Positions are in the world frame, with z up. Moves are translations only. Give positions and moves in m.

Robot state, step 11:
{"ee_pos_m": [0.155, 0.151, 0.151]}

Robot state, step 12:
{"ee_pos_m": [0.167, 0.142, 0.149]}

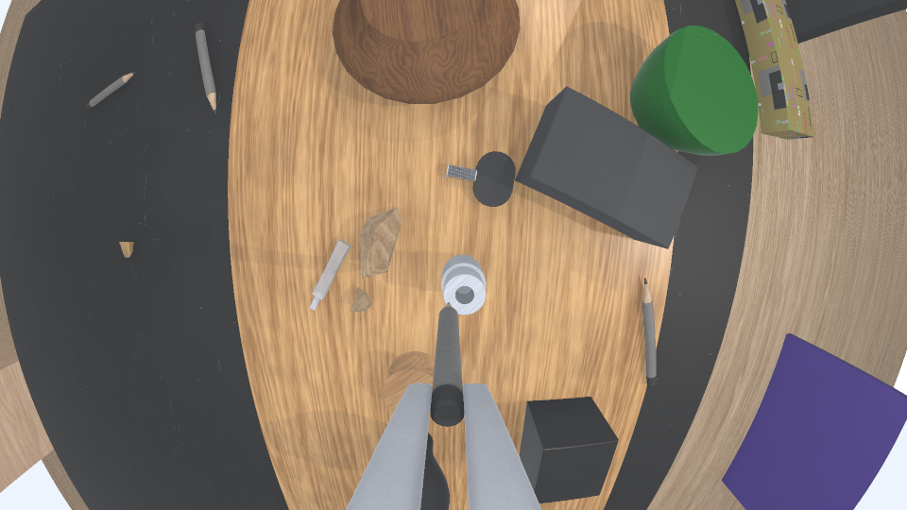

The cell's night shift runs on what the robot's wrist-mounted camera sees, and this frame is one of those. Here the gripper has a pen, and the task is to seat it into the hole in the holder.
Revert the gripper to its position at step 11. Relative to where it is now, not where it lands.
[-0.012, 0.009, 0.002]
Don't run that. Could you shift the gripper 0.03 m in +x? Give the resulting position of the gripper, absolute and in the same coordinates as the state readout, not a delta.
[0.197, 0.142, 0.149]
